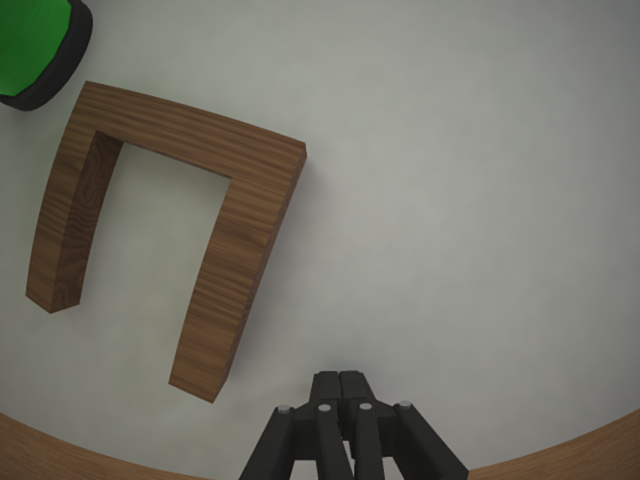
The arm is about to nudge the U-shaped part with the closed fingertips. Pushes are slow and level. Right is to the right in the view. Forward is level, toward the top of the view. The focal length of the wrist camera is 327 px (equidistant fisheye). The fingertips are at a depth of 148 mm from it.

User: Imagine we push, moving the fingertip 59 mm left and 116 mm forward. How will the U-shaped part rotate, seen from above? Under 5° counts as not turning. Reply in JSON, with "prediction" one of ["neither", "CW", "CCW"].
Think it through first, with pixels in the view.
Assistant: The push goes from (338, 391) to (212, 149).
In the view, it goes mostly up.
The center of mass is at (149, 207).
The push's line passes right of the center of mass.
Pushing up, right of the center of mass, turns it counterclockwise.
Answer: {"prediction": "CCW"}

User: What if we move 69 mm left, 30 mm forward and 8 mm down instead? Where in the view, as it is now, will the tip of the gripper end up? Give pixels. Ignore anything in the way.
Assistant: (200, 326)
